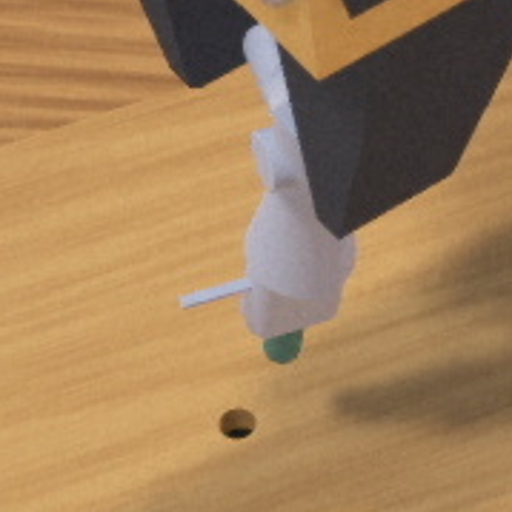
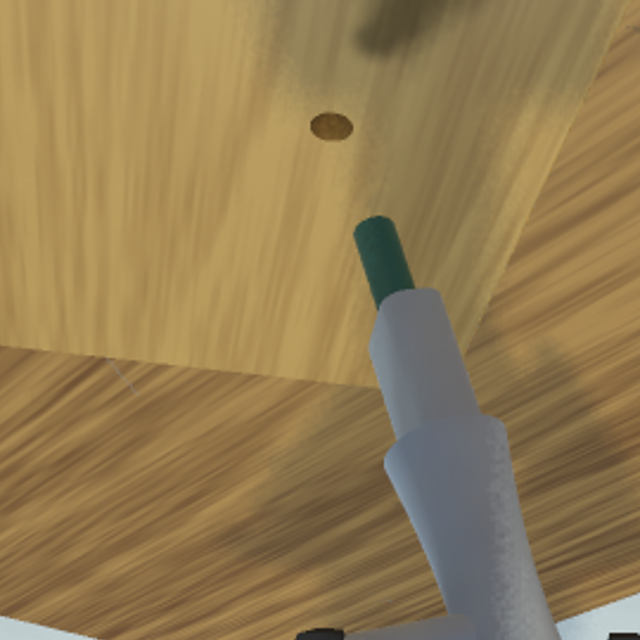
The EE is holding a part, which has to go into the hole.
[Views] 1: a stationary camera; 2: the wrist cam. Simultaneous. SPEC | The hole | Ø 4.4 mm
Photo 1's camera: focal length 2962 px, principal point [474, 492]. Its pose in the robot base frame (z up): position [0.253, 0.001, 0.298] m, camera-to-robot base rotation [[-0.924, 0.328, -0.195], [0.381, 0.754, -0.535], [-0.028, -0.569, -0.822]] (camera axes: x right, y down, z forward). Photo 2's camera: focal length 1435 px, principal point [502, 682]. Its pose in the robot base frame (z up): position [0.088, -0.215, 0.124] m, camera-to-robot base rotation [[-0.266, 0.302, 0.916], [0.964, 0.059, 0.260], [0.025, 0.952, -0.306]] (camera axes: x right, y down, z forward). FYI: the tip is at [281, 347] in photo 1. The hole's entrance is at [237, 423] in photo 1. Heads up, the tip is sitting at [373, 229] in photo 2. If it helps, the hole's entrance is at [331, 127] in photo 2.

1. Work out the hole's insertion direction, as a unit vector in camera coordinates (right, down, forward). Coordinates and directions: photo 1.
[0.03, 0.57, 0.82]
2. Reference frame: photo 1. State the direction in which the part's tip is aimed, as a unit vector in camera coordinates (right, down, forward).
[-0.14, 0.38, 0.92]
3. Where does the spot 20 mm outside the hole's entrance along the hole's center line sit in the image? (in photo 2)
[329, 298]
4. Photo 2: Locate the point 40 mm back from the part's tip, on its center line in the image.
[495, 603]
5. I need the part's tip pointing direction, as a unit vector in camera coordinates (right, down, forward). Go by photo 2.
[-0.29, -0.91, 0.30]
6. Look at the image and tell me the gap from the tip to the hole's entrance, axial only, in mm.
15.4 mm
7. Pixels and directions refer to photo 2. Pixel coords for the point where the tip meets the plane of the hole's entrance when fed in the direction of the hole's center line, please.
[374, 96]
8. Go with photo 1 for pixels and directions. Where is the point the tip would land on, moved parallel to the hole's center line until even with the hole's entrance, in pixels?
[292, 429]
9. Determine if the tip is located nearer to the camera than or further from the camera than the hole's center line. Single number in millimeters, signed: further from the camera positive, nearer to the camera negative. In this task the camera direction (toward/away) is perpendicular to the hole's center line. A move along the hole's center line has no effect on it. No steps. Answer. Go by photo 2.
-4.9
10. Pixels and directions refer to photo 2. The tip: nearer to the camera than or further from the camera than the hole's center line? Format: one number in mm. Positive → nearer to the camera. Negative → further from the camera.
4.9
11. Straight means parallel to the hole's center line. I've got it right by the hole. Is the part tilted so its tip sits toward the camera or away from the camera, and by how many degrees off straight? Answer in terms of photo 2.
Tip away from the camera, 1.8°
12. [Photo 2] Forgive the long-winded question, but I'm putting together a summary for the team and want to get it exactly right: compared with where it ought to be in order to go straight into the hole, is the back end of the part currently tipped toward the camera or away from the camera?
Toward
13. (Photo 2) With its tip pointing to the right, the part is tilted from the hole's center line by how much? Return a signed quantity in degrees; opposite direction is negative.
-15.5
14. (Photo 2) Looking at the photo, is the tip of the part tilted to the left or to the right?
To the left.
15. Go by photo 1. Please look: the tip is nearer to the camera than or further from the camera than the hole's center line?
Nearer
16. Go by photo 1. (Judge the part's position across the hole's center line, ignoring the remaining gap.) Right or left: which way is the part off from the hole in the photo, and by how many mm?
Right, 6.1 mm
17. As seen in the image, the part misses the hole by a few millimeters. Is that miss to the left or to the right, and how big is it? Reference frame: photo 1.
To the right, 6.1 mm
